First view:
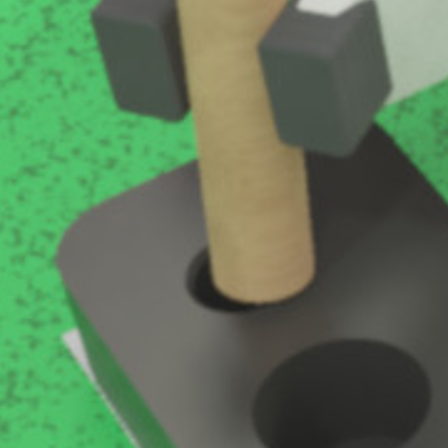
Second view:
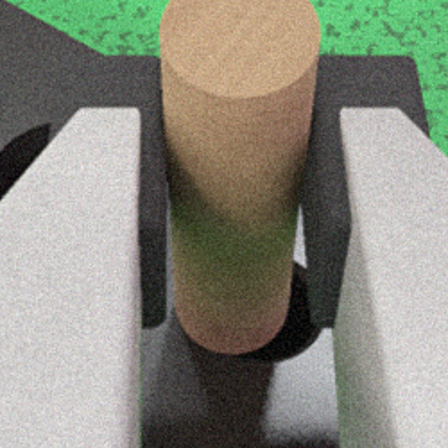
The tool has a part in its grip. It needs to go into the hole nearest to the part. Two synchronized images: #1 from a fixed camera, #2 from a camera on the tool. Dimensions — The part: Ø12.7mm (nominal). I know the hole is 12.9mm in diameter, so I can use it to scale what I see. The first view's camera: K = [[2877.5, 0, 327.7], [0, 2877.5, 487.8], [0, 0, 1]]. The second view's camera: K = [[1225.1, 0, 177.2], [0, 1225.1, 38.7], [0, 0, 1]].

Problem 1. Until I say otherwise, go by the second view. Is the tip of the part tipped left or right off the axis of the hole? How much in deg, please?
0 deg
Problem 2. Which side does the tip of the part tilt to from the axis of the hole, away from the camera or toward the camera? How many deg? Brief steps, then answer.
If it were straight, the part would be seen about 33° from end-on
It's seen about 24° from end-on
Its rear end leans 33 - 24 = 9° toward the camera, so its tip points away from the camera
Answer: Away, 9 deg
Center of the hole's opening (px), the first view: (241, 272)
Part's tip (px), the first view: (264, 271)
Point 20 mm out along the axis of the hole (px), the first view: (211, 154)
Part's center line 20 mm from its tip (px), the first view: (248, 138)
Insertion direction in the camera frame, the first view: [0.17, 0.66, 0.73]
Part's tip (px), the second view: (231, 299)
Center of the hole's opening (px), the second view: (261, 305)
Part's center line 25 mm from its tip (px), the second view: (234, 191)
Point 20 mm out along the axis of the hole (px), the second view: (270, 197)
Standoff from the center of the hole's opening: 1.1 mm
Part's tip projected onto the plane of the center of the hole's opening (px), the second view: (230, 305)
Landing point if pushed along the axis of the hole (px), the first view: (265, 277)
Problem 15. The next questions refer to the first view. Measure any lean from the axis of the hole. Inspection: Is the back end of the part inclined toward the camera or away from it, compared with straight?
The back end is inclined 6° away from the camera.
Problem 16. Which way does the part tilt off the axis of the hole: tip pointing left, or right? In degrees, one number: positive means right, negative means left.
-6
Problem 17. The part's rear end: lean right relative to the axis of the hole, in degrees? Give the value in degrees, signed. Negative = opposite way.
+6
